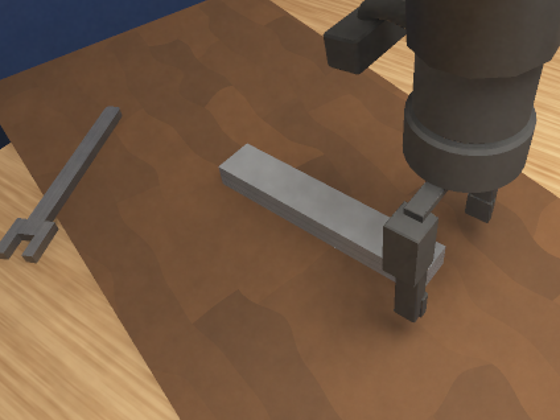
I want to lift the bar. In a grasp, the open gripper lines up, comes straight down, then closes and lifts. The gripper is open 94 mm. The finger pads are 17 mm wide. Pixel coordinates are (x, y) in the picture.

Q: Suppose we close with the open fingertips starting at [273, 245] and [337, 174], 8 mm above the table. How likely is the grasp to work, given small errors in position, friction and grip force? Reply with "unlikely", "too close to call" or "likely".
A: likely
